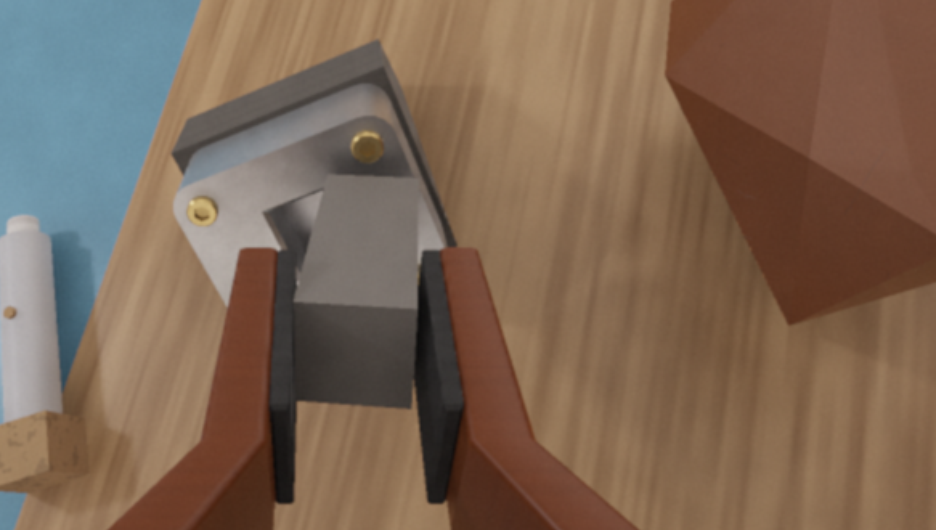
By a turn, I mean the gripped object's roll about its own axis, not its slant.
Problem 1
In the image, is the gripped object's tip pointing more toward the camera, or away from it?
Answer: Away
